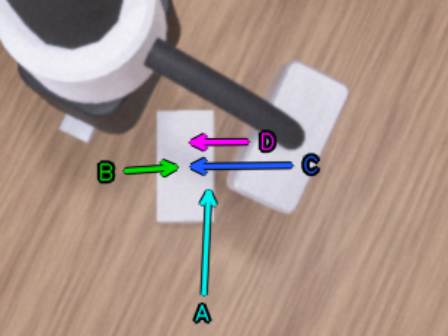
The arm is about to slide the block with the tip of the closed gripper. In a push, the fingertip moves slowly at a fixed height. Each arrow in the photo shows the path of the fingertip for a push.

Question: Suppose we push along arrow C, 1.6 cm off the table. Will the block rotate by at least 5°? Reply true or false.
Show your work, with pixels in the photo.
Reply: The push goes from [290, 165] to [192, 166].
In the photo, it goes mostly left.
The center of mass is at [186, 167].
The push's line passes through the center of mass.
Pushing left, through the center of mass, slides it with almost no turn.
Answer: false
